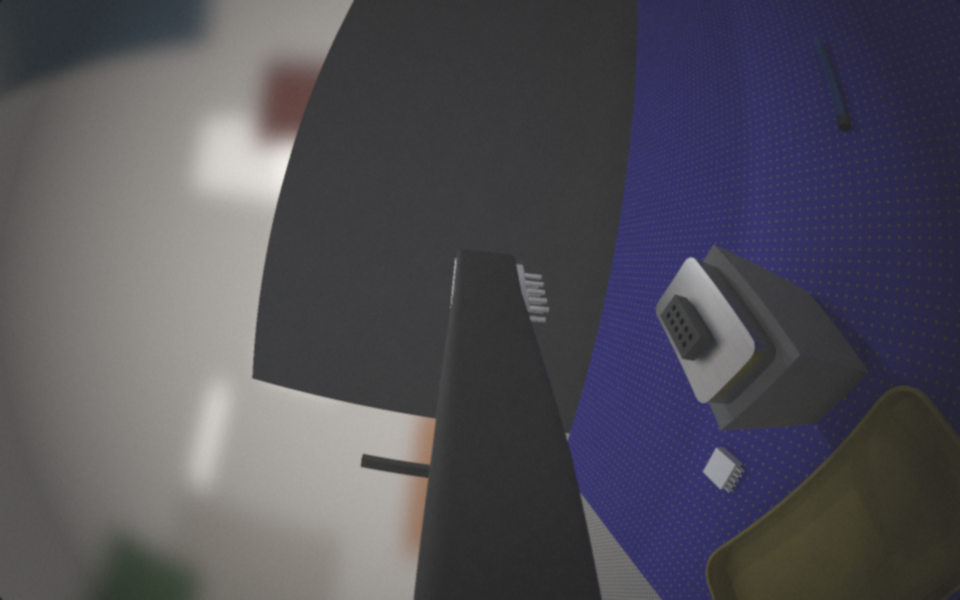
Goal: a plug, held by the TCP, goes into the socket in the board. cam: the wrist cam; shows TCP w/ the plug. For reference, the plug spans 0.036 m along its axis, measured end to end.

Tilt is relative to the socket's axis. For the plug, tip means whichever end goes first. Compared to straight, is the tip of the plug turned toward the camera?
Yes
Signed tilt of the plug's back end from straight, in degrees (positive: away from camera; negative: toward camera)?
+5°
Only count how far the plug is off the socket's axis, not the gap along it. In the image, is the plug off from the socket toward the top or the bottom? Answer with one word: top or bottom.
bottom
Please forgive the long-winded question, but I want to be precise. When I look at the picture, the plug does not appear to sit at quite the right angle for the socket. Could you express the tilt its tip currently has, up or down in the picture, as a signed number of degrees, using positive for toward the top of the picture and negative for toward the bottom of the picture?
+6°
